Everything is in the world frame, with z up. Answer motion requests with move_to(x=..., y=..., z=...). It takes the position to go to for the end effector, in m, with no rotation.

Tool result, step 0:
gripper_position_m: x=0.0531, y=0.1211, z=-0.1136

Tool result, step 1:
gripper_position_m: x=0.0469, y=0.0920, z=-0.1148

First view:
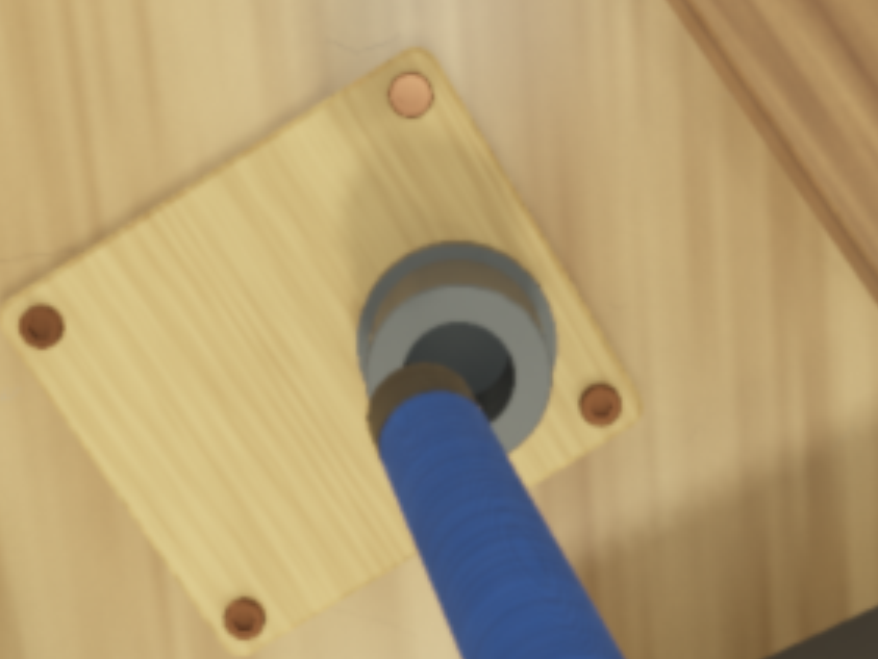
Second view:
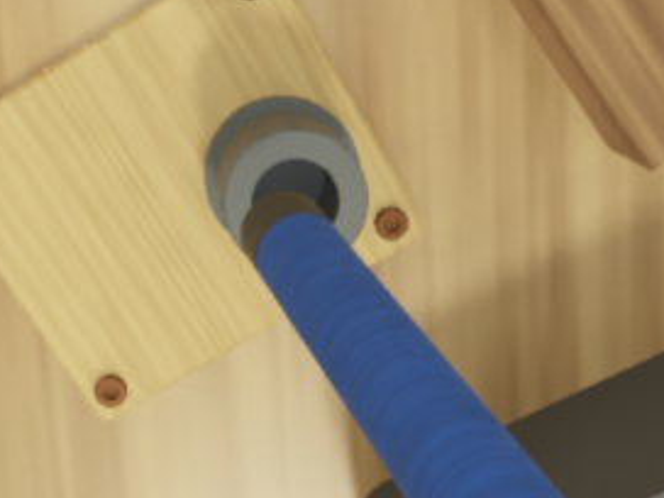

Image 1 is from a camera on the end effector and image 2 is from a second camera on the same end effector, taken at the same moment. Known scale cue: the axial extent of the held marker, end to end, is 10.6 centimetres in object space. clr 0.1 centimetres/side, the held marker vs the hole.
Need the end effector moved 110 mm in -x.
move_to(x=-0.0631, y=0.0920, z=-0.1148)
